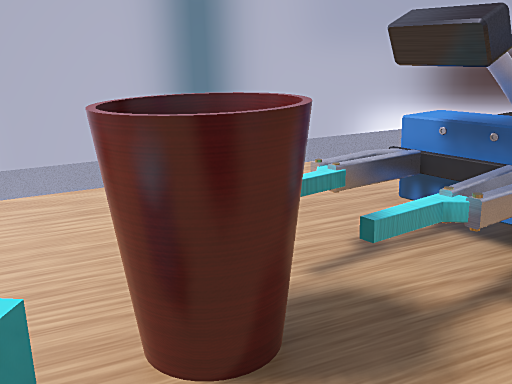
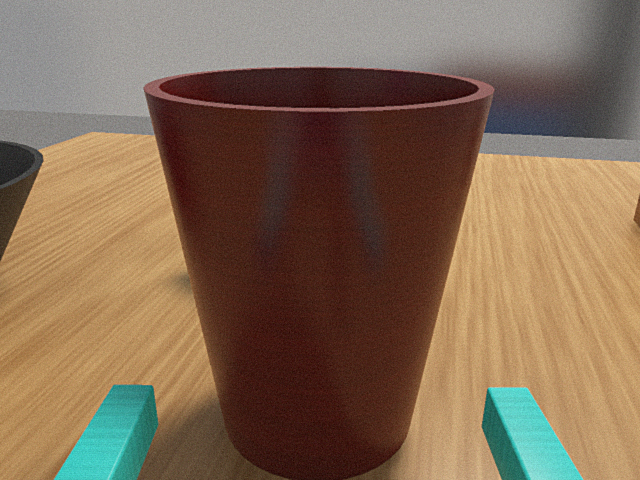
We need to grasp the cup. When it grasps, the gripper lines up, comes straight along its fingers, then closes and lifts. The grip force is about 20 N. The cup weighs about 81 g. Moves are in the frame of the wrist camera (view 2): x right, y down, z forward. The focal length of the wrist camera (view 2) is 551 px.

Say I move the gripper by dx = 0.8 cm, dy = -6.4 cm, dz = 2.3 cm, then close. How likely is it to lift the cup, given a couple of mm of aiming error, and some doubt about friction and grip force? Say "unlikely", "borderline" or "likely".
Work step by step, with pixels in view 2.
Open fingertips: (217, 108) and (489, 110)
Their height above the table: 9.8 cm
Way in: a finger hits the cup at (193, 104).
Answer: unlikely

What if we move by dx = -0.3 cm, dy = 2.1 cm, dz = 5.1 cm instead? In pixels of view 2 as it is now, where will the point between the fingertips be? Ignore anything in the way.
(308, 424)

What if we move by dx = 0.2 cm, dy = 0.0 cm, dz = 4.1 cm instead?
(328, 361)
